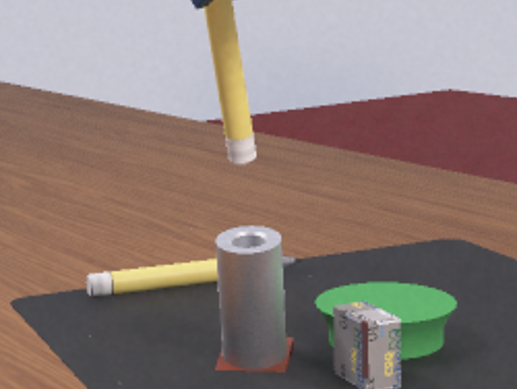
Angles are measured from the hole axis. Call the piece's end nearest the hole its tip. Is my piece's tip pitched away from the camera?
Yes.
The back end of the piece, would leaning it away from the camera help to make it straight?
Yes
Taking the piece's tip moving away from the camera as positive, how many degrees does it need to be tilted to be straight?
-5°
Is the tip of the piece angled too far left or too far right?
Too far right
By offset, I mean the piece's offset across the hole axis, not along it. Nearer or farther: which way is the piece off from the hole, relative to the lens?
Farther
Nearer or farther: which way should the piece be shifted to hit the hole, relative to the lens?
Nearer
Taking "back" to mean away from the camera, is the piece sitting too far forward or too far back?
too far back
